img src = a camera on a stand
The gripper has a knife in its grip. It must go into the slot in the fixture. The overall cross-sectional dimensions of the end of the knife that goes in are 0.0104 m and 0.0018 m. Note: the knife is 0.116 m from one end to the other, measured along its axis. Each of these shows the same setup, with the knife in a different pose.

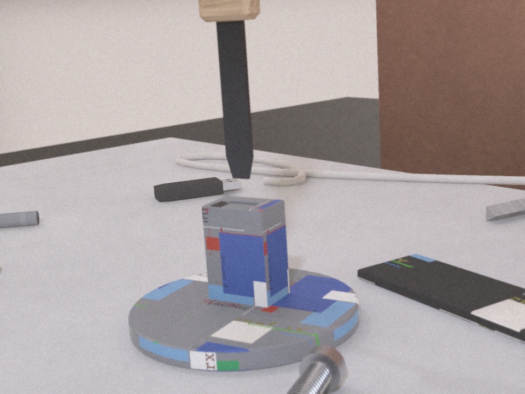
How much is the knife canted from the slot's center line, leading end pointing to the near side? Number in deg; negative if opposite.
0
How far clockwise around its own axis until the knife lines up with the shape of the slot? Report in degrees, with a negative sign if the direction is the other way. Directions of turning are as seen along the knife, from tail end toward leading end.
0
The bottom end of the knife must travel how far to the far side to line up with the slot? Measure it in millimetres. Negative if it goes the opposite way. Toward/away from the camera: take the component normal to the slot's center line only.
0
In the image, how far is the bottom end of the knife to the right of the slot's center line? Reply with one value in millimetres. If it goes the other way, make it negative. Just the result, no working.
0
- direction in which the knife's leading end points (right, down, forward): [0.06, 0.97, 0.23]

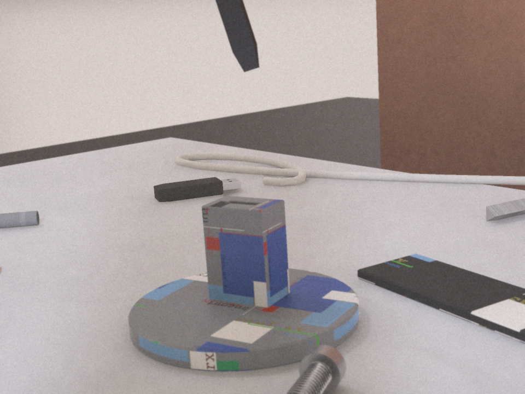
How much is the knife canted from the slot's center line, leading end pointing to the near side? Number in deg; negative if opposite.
4
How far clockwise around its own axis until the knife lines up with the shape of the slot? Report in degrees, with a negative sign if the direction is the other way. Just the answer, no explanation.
-6
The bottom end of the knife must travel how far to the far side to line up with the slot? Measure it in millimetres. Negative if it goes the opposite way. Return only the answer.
-12
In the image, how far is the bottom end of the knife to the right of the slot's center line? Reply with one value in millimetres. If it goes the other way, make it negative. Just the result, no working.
6
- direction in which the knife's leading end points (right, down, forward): [0.31, 0.94, 0.16]

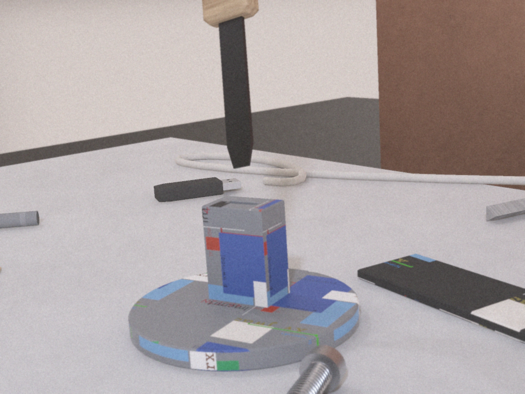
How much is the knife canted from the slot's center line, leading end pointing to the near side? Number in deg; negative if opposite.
22
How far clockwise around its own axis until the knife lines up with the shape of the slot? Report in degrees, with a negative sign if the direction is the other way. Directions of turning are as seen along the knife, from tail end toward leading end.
-2
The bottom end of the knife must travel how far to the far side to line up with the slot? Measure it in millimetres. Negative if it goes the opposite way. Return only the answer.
-2
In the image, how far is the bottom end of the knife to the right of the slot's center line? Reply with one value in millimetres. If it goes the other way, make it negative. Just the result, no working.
0
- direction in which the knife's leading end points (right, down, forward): [0.07, 0.99, -0.15]

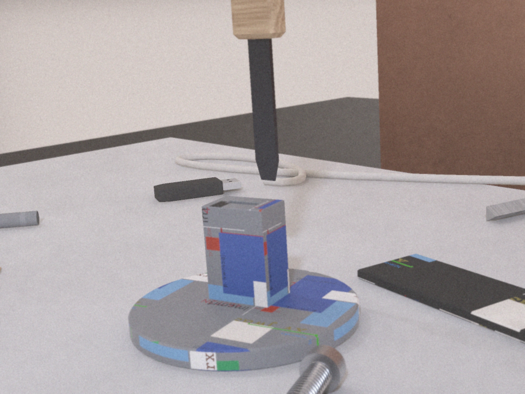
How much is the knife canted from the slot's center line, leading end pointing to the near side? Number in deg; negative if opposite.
0
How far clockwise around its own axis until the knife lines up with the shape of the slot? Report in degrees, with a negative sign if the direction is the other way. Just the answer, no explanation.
-9
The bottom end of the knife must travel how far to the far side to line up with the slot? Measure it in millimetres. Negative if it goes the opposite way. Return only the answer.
-30
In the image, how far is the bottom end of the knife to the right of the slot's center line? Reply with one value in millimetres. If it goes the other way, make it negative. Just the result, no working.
10
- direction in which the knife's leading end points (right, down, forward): [0.06, 0.97, 0.23]

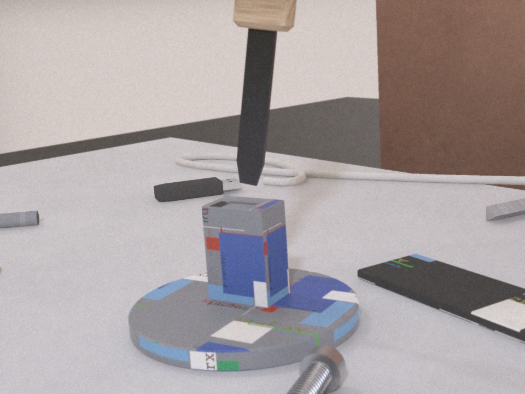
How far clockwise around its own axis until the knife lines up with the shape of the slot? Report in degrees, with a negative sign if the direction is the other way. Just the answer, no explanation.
3
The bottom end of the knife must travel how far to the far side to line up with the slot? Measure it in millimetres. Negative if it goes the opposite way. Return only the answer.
-3
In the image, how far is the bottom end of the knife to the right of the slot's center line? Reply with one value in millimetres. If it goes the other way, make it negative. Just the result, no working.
2
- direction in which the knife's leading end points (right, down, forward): [-0.09, 0.97, 0.22]

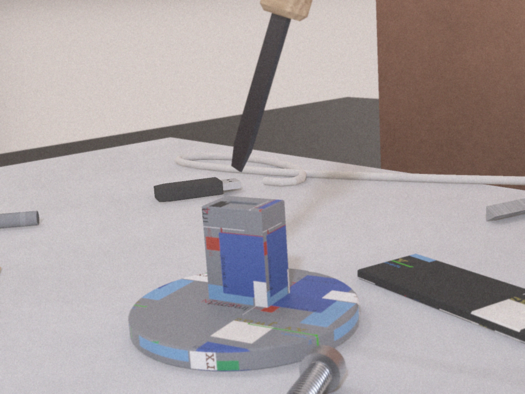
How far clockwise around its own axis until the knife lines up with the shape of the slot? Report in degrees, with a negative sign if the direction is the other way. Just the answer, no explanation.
-30
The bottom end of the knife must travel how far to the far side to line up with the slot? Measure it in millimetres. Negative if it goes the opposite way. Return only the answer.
2
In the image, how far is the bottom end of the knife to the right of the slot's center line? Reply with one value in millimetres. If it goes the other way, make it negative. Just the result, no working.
-1
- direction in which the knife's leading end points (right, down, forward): [-0.28, 0.93, 0.22]

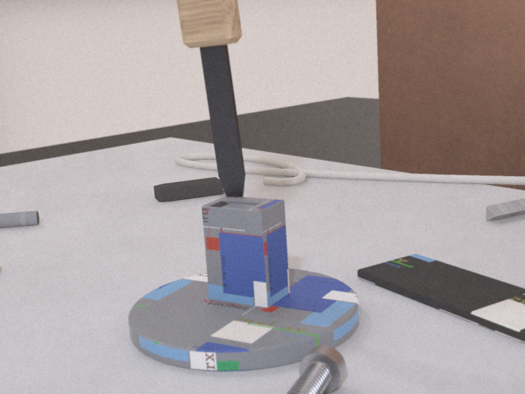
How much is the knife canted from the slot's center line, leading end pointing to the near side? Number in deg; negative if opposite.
-1
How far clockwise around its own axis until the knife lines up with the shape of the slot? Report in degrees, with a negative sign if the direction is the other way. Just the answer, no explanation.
2
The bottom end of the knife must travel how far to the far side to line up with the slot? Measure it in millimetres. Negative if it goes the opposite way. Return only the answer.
-6
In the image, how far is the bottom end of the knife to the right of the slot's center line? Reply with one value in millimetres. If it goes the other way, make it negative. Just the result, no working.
-3
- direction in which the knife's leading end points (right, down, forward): [0.13, 0.96, 0.24]
